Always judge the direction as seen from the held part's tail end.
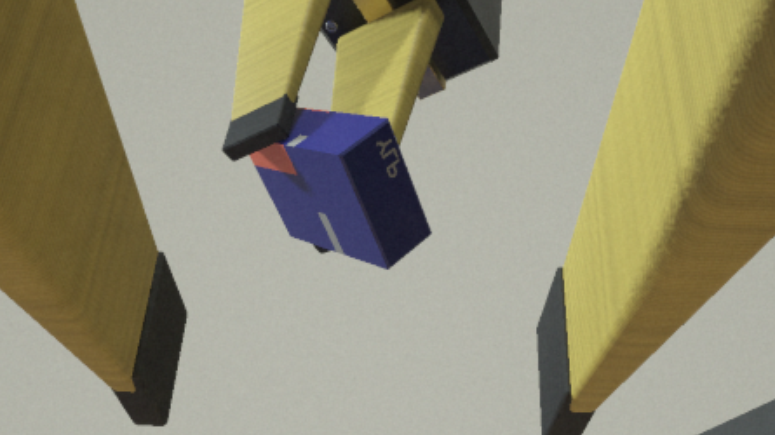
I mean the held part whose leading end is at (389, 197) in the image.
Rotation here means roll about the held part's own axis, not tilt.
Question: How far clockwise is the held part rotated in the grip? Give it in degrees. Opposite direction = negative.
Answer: -16.9
